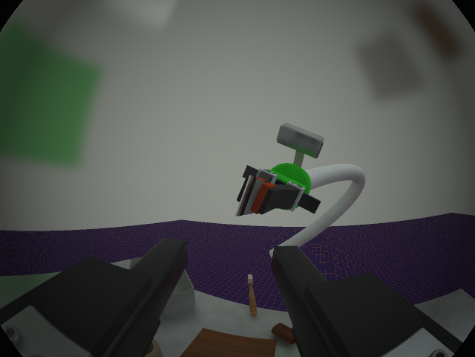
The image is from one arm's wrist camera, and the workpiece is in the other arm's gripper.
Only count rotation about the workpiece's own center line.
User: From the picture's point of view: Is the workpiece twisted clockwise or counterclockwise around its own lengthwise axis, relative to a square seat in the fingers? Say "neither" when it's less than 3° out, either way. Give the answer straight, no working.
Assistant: Counterclockwise
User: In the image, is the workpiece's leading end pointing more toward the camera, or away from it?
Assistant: Toward
